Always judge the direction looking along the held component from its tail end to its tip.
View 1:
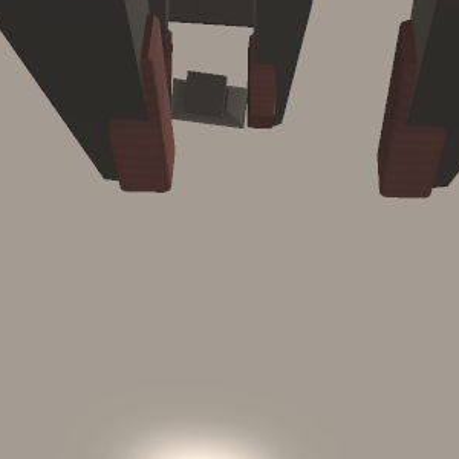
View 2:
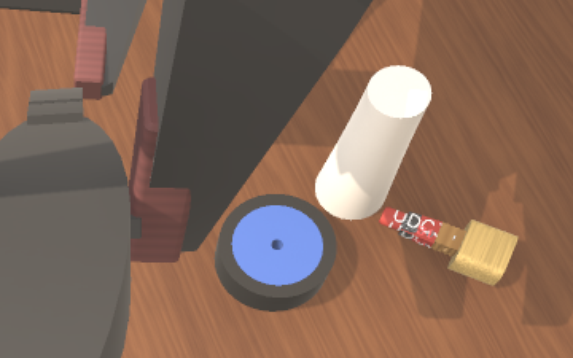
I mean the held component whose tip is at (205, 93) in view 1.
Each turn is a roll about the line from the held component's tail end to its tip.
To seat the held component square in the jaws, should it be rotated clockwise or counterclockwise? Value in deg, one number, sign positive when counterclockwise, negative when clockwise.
-5.0
